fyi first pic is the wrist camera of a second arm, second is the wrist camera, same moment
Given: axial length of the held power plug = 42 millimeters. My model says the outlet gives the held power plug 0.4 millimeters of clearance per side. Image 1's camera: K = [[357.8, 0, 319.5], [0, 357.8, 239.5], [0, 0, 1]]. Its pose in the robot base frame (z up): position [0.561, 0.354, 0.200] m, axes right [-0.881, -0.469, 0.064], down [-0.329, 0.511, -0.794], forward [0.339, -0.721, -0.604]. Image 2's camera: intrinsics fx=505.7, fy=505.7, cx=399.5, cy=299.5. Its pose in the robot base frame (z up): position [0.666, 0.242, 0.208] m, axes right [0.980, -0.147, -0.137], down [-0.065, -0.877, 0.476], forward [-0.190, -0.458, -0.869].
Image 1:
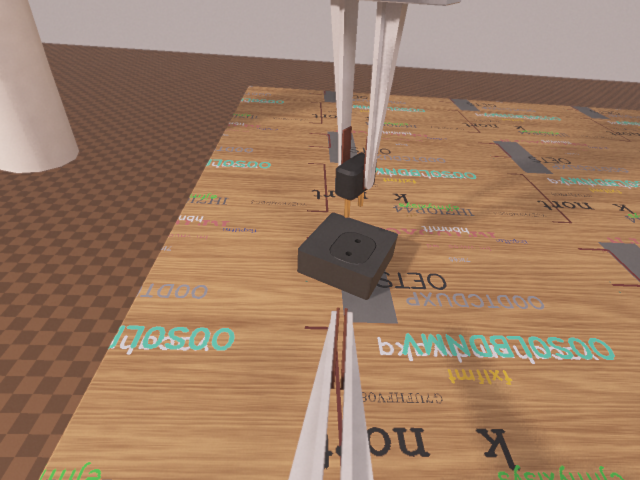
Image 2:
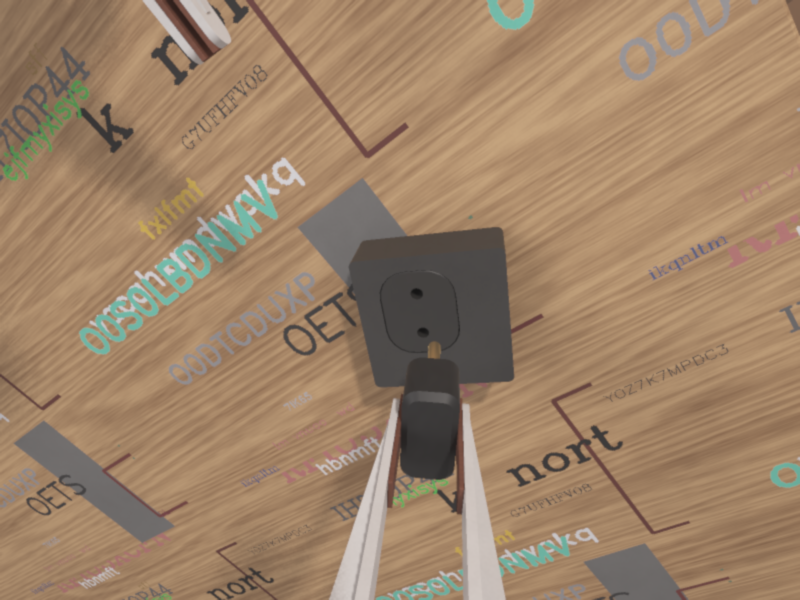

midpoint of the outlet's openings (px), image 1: (353, 247)
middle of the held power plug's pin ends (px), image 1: (353, 210)
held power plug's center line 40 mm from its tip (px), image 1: (356, 163)
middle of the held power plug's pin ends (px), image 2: (433, 367)
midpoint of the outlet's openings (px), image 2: (420, 313)
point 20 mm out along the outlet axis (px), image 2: (414, 339)
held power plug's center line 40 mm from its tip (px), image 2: (428, 438)
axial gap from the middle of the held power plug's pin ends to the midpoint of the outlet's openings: 27.7 mm
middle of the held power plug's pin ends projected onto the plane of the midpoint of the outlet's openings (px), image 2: (438, 328)
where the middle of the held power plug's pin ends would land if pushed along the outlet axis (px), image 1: (349, 239)
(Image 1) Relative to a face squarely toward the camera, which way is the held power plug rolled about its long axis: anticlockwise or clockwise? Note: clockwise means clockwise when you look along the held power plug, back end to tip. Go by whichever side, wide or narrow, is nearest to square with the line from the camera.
clockwise
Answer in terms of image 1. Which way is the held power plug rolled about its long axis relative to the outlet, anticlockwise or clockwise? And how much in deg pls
clockwise, 10°
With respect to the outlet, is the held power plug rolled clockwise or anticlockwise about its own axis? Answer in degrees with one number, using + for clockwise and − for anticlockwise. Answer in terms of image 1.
10
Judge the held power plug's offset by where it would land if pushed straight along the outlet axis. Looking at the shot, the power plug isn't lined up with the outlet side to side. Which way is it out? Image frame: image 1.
Left
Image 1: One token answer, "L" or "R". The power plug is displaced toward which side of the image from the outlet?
L
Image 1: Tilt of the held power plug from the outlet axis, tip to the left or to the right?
right
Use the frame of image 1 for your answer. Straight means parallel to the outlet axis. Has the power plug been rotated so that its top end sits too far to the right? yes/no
no
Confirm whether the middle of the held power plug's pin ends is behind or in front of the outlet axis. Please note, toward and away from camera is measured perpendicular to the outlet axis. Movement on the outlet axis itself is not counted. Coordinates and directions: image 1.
behind
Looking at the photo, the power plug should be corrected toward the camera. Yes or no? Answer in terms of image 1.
Yes
